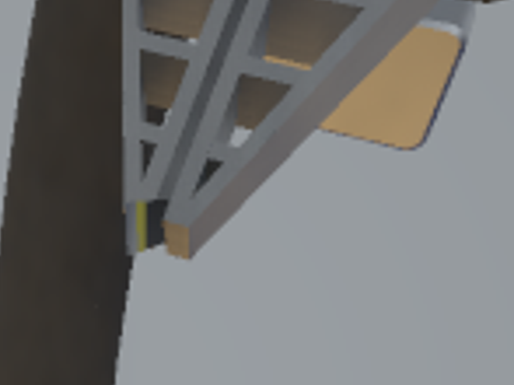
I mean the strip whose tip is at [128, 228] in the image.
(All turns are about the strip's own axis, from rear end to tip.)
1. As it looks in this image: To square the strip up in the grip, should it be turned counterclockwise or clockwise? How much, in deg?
20 degrees clockwise
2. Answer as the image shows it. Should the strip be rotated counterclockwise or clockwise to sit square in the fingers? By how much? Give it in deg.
20 degrees clockwise
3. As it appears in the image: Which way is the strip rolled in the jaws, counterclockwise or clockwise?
Counterclockwise
